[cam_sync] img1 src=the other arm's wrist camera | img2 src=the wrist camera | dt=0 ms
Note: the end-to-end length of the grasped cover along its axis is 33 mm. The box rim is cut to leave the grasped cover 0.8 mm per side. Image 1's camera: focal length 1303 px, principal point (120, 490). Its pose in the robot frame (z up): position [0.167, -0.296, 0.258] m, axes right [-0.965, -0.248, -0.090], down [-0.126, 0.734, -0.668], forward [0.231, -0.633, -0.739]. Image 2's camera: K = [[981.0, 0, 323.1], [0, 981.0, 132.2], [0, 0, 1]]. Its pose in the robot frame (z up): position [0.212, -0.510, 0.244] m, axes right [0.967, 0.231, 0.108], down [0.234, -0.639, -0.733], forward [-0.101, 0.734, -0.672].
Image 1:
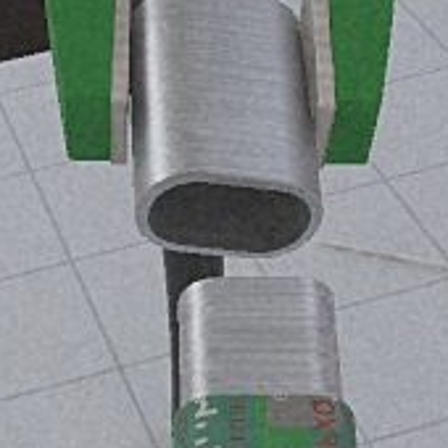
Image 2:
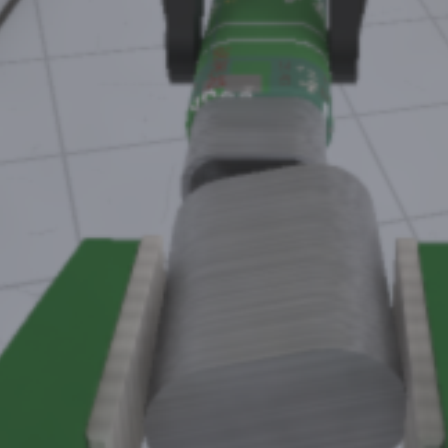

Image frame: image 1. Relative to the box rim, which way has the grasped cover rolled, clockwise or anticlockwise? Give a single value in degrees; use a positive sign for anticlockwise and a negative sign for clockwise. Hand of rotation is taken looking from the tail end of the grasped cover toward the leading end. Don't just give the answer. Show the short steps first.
Across its leading end, its midline runs from (137, 208) to (319, 228)
Matched to the box rim, that would run from (135, 220) to (323, 216)
So it's rolled about 11° anticlockwise
So: 11

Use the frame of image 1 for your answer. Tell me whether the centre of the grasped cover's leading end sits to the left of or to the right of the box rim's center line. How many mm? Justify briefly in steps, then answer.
Leading end at (229, 218), box rim at (255, 303)
Gap along the axis ≈ 11.8 mm
Pushed straight on, it lands at (233, 293)
Its miss has a component of 21.8 px to the left
Scale that way ≈ 8.01 px/mm
Offset = 21.8 / 8.01 = 2.7 mm
So: left, 2.7 mm

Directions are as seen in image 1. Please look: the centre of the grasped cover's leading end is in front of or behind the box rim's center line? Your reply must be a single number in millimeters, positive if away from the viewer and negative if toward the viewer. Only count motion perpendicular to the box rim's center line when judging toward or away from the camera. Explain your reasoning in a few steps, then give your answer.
Image 1: leading end at (229, 218), box rim at (255, 303)
Image 2: leading end at (275, 225), box rim at (254, 190)
Let g be the gap along the axis, d the offset away from image 1's camera, and s the offset to the right in image 1
s ≈ -2.7 mm
In image 1 it looks 11.1 mm out along the axis: 0.81 g - 0.58 d - 0.01 s = 11.1
In image 2 it looks 4.1 mm out along the axis: 0.52 g + 0.85 d - 0.02 s = 4.1
Solving: g = 11.9 mm, d = -2.5 mm
So: -2.5

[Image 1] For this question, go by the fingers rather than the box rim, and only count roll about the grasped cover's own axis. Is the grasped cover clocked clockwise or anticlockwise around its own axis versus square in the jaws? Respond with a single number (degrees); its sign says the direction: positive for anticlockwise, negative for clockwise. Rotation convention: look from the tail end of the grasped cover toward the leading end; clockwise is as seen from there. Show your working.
Across its leading end, its midline runs from (137, 208) to (319, 228)
Square in the fingers, that would run from (135, 220) to (323, 216)
So it's rolled about 11° anticlockwise
So: 11

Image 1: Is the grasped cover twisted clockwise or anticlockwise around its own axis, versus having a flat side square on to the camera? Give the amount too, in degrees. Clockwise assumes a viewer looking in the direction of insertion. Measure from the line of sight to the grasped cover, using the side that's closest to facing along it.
anticlockwise, 19°
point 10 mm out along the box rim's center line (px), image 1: (251, 240)
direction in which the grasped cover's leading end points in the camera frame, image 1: [0.03, 0.88, -0.47]
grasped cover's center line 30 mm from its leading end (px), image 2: (277, 403)
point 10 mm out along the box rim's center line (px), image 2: (251, 232)
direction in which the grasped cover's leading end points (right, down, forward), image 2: [-0.05, -0.47, 0.88]
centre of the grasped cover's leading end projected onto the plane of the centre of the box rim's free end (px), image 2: (277, 175)
